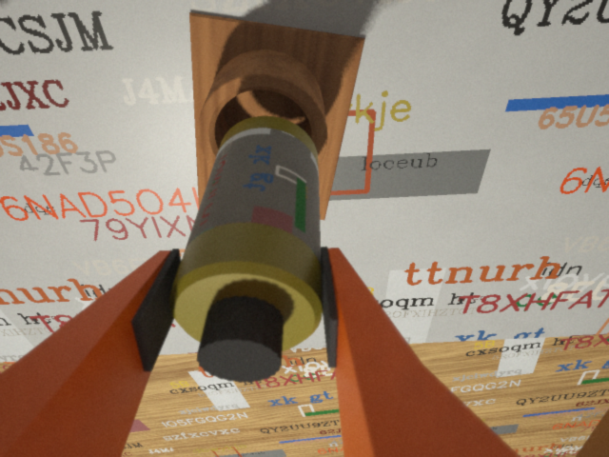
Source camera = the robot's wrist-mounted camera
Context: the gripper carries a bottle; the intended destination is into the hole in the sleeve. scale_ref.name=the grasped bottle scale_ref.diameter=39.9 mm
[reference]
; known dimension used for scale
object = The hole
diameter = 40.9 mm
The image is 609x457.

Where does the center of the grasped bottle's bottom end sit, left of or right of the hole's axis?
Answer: Right
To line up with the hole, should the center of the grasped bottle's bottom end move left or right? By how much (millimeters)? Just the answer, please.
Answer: Left, 3.1 mm
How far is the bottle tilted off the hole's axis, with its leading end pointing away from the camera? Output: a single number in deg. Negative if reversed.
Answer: -1.7
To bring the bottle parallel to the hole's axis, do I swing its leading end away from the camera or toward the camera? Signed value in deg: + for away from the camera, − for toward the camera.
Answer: 1.7
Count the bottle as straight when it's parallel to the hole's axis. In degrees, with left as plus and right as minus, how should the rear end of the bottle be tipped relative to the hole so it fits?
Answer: -1.8°
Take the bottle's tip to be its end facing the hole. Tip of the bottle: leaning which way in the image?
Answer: Right
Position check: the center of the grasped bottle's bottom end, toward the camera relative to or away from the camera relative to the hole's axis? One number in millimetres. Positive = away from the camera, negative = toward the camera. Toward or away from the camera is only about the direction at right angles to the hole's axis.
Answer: 3.6
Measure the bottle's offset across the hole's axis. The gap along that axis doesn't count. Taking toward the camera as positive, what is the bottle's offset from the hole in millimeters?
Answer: -3.6 mm
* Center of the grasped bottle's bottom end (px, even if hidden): (269, 159)
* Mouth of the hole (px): (263, 139)
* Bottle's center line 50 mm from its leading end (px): (256, 246)
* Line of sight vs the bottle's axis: 32.5°
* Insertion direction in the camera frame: [-0.02, -0.65, 0.76]
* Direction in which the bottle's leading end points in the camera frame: [0.01, -0.67, 0.74]
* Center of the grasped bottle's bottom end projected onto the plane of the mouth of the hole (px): (270, 148)
